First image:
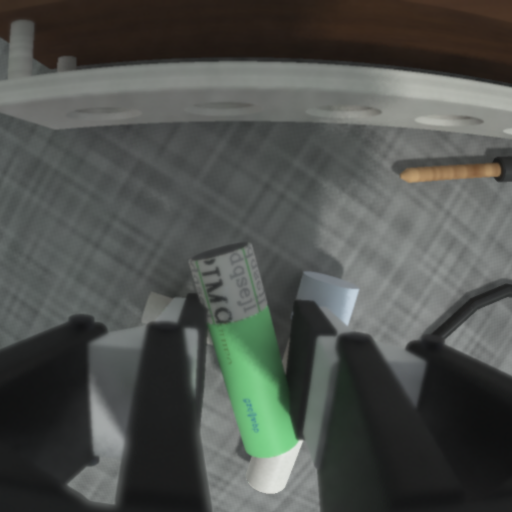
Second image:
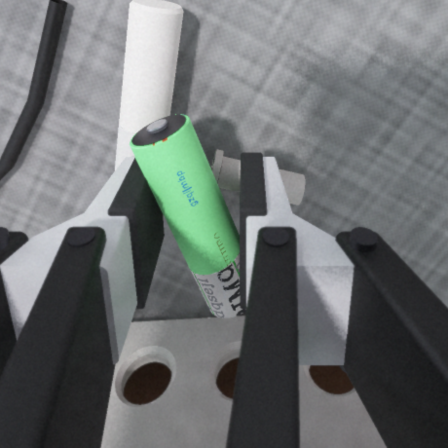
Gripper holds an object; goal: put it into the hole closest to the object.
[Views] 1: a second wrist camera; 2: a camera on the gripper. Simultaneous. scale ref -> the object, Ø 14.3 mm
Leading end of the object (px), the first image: (219, 250)
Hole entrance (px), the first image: (223, 109)
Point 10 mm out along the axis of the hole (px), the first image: (224, 153)
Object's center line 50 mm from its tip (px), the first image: (272, 442)
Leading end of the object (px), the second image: (234, 294)
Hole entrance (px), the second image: (239, 369)
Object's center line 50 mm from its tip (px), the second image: (158, 129)
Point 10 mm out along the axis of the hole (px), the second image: (236, 343)
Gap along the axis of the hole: 32 mm
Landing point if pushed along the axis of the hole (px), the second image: (243, 380)
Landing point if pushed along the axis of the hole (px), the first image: (218, 106)

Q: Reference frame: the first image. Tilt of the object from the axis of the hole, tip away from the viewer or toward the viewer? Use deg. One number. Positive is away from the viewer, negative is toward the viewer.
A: +0.4

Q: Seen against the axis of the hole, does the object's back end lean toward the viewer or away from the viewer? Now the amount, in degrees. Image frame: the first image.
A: Toward, 0.4°

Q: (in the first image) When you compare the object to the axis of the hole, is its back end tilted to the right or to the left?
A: Right

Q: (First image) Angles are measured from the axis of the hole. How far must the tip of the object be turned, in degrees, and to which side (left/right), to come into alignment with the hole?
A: 14.9 degrees, right

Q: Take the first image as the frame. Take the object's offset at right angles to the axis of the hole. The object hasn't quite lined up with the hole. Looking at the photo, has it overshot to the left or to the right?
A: It has overshot to the left.

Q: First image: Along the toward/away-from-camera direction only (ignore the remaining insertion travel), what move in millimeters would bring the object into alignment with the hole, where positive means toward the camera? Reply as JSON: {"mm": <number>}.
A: {"mm": -3}

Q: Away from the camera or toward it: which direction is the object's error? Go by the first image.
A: Toward the camera.
